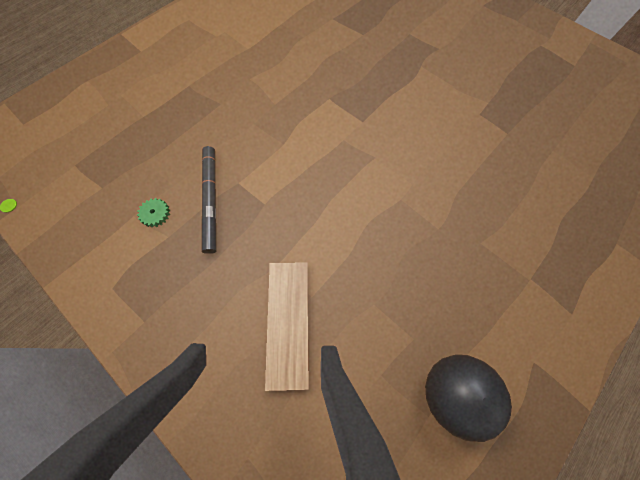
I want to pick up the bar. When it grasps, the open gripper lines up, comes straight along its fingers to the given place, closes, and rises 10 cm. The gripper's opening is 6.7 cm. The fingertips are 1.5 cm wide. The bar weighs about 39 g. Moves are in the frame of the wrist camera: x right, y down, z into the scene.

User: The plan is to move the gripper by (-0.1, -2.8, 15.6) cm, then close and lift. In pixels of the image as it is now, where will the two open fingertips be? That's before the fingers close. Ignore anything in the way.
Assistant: (259, 275) and (319, 276)

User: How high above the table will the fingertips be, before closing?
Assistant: 0.7 cm

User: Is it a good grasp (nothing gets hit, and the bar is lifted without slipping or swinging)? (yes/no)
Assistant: yes
